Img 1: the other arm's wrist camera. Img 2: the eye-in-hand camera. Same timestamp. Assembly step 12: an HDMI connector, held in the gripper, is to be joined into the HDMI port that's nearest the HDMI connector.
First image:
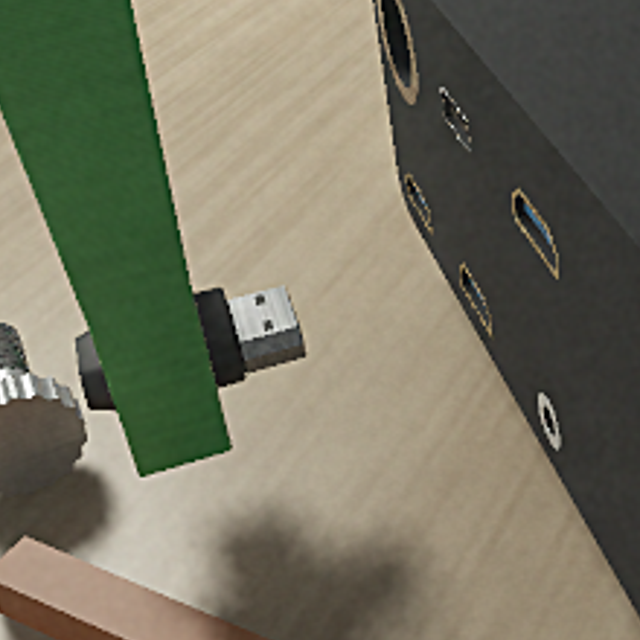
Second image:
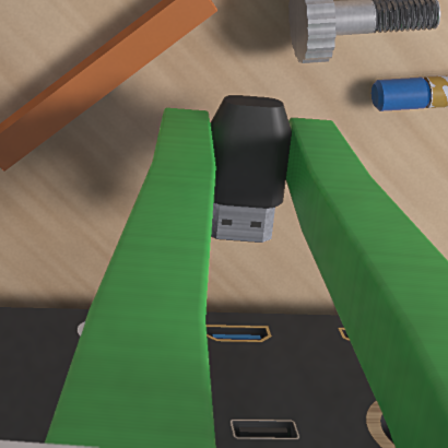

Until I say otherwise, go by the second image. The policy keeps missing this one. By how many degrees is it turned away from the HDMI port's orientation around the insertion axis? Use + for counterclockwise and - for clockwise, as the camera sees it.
-5°

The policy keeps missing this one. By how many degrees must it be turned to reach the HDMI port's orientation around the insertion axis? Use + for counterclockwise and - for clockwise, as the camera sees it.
5°

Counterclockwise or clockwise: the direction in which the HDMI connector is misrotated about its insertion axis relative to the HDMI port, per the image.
clockwise

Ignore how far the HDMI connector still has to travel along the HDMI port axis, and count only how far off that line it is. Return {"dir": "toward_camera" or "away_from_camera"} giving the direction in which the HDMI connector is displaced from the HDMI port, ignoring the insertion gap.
{"dir": "toward_camera"}

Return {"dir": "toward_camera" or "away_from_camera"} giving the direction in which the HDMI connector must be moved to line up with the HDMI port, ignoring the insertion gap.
{"dir": "away_from_camera"}

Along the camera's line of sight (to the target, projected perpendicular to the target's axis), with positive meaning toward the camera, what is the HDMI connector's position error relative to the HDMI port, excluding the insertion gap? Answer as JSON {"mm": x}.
{"mm": 9.5}

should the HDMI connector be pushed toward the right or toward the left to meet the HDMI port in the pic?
toward the right

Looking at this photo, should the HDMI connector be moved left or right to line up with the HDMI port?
It should be moved right.

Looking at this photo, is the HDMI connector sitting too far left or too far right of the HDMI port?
It's sitting too far left.
